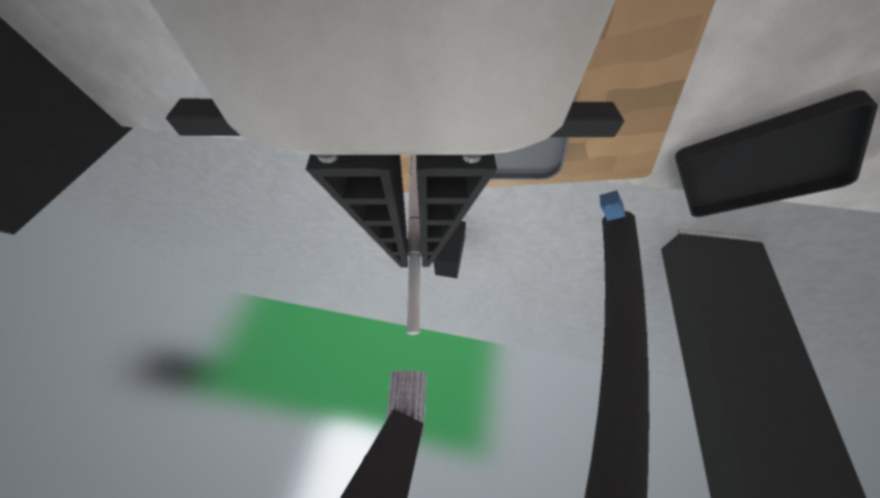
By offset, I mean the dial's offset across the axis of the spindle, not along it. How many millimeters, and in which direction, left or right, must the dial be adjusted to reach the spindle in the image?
1.4 mm, right
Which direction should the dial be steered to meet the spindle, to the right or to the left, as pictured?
It should be steered to the right.
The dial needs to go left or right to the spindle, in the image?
Right
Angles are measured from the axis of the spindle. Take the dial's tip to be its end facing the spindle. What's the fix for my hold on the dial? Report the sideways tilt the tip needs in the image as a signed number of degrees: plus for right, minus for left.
-3°
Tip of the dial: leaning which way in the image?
Right
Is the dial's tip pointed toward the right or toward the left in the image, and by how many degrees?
Toward the right, 3°
